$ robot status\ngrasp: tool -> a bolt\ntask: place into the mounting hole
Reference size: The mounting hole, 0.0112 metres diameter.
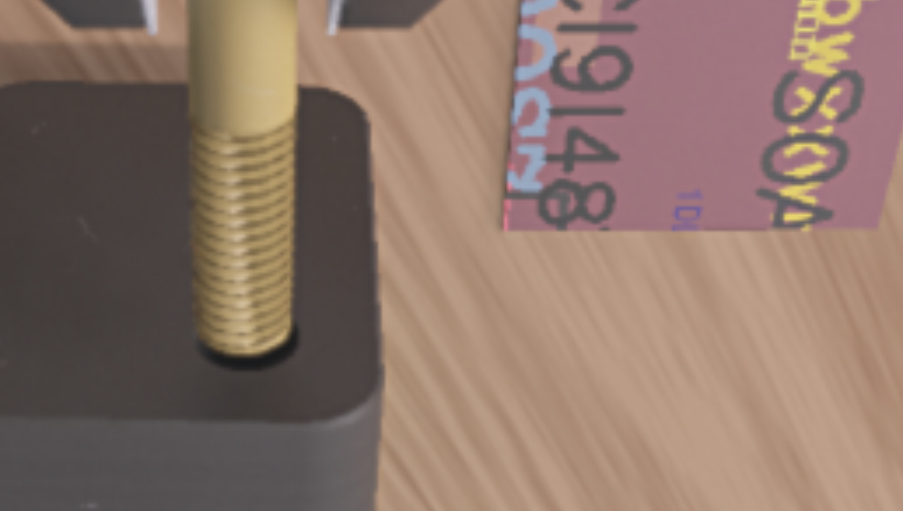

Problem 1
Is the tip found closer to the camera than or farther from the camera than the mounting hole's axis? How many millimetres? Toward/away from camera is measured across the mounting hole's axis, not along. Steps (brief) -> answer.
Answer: Tip at [242, 324], mounting hole at [246, 336]
Gap along the axis ≈ 4.9 mm
Pushed straight in, it lands at [242, 361]
Its miss has a component of 24.9 px closer to the camera
Scale that way ≈ 6.25 px/mm
Offset = 24.9 / 6.25 = 4.0 mm
So: Closer, 4.0 mm

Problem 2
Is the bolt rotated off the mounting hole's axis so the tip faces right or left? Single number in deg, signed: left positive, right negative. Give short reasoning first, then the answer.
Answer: Tip at [242, 324]
30 mm back along its center line: [241, 65]
If it were straight, that would be at [242, 65]
The difference has a component of 0.4 px left
At about 11.16 px/mm, that's 0.4 / 11.16 = 0.0 mm
Its rear end leans asin(0.0 / 30) = 0° that way
So: 0

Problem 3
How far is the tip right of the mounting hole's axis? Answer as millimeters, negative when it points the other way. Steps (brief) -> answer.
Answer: Tip at [242, 324], mounting hole at [246, 336]
Gap along the axis ≈ 4.9 mm
Pushed straight in, it lands at [242, 361]
Its miss has a component of 4.3 px left
Scale that way ≈ 9.67 px/mm
Offset = 4.3 / 9.67 = 0.4 mm
So: -0.4
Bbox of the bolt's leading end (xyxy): [194, 295, 289, 355]
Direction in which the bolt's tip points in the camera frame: [0.00, 0.80, 0.60]
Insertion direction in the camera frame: [0.00, 0.80, 0.60]
